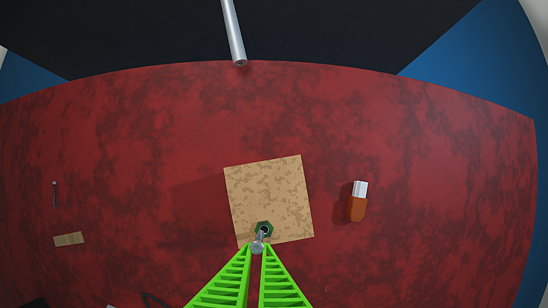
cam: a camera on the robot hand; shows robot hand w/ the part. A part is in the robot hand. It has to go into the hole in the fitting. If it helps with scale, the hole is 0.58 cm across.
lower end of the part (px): (261, 233)
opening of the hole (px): (264, 229)
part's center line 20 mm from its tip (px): (259, 240)
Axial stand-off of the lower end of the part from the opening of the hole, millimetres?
Unclear from nearly end-on: about 2 to 18 mm. A look from the side would settle it.
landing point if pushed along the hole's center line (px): (261, 231)
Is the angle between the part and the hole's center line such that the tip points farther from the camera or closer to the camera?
farther
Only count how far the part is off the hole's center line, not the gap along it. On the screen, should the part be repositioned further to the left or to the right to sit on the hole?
It should be repositioned further to the right.
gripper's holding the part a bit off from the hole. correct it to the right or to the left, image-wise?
to the right
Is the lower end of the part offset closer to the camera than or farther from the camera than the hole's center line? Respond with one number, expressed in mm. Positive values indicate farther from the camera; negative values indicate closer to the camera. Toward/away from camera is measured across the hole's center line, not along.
2
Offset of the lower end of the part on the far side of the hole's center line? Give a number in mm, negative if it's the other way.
2
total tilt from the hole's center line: 3 degrees
